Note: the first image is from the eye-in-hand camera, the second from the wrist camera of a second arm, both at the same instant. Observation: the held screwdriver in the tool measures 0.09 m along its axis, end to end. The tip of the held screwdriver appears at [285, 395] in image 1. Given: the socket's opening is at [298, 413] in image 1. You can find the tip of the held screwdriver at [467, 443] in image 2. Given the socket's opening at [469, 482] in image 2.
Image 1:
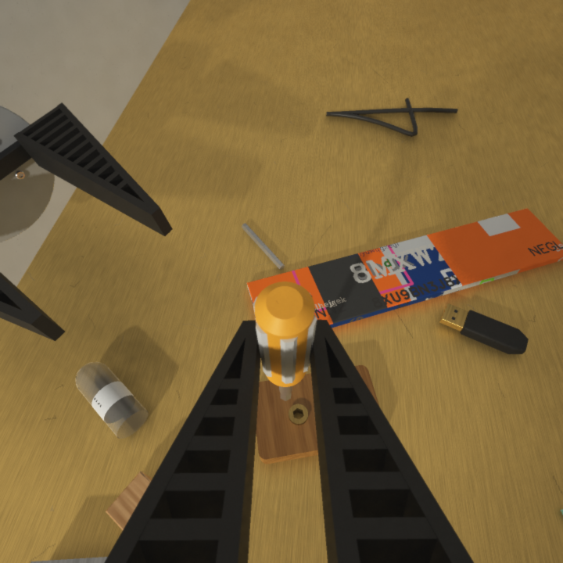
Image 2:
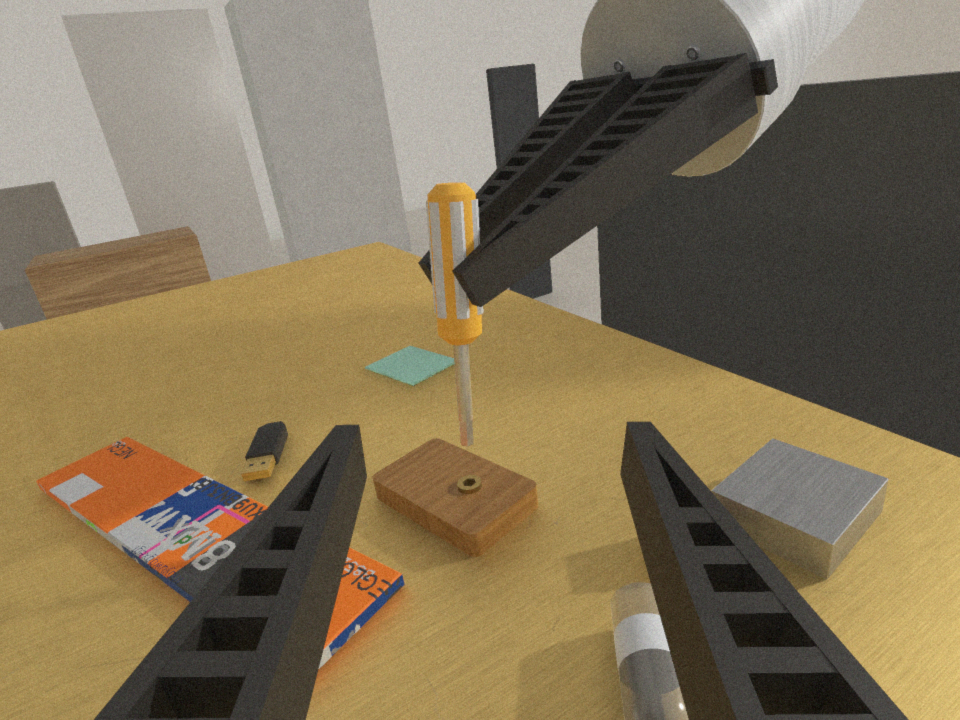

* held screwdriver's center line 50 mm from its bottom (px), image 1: [285, 357]
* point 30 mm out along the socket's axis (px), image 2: [458, 414]
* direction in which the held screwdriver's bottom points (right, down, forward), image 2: [0.05, 0.94, 0.34]
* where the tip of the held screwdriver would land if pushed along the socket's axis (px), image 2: [474, 490]
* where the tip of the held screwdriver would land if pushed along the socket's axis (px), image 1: [286, 410]
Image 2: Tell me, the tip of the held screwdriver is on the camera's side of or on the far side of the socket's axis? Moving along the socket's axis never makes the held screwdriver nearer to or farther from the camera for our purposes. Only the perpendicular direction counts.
camera's side
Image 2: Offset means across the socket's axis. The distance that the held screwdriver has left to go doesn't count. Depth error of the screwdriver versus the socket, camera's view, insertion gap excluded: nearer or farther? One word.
nearer
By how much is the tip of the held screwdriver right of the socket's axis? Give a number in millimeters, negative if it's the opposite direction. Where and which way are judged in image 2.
+1.5
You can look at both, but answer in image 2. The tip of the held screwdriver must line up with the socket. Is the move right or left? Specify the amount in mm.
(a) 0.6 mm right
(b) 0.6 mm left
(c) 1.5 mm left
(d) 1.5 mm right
c
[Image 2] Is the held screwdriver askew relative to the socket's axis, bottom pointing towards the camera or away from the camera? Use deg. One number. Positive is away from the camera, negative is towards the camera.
-4
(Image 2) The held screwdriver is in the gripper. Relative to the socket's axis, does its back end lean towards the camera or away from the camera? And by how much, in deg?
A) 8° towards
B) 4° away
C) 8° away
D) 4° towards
B
